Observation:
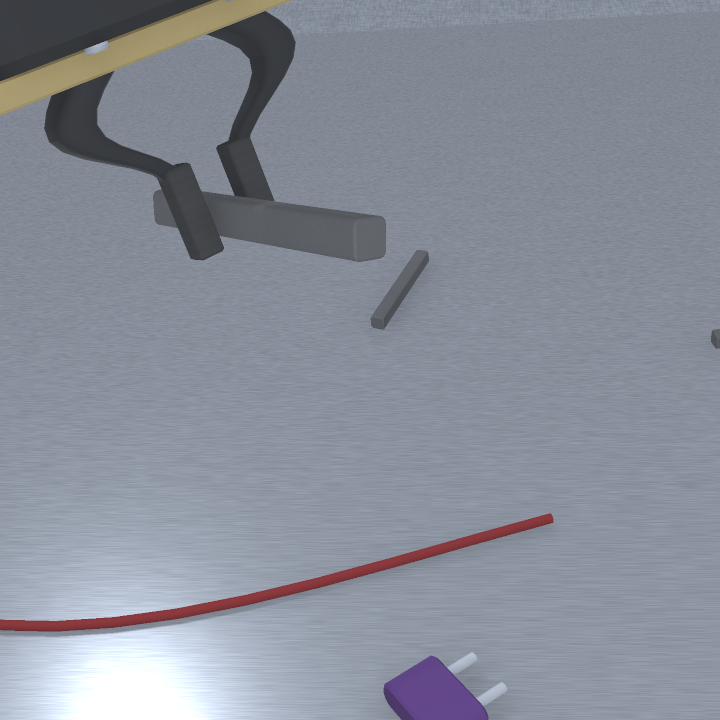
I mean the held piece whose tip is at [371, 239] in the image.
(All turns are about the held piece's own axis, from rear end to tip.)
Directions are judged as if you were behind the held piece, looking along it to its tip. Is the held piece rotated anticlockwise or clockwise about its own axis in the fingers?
Anticlockwise

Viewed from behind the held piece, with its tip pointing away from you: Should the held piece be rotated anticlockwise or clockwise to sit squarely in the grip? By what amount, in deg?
18 deg clockwise

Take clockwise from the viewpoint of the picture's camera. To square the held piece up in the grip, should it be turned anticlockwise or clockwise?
Anticlockwise

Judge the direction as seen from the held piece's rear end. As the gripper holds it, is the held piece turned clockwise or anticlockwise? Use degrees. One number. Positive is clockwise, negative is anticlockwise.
-18
